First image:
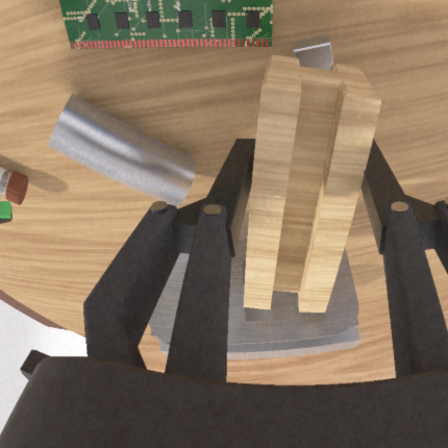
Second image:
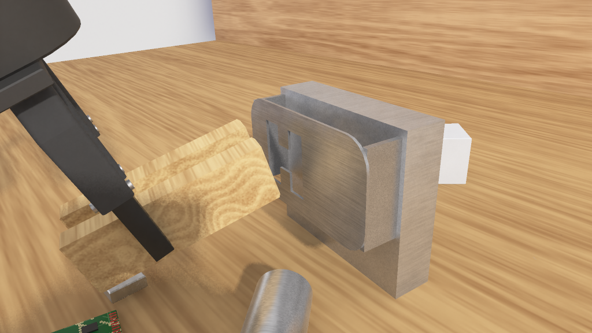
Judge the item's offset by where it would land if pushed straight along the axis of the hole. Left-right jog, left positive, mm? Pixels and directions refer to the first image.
2.4 mm

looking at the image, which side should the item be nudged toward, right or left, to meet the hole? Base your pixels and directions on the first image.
left

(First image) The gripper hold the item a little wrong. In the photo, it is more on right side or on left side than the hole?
Right side

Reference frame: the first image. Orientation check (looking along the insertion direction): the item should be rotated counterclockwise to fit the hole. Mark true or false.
True

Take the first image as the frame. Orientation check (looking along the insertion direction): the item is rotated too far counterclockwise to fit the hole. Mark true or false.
False

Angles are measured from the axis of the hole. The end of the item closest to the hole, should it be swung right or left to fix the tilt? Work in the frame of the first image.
It should be swung right.

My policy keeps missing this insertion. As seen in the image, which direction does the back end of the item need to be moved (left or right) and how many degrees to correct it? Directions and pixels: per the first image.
Left, 11.3 degrees

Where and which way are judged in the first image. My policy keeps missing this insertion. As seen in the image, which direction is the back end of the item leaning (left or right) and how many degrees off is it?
Right, 11.3 degrees

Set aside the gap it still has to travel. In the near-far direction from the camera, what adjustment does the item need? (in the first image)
Move it farther from the camera.

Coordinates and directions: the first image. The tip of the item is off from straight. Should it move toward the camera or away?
away

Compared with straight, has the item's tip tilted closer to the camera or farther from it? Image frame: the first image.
Closer to the camera.
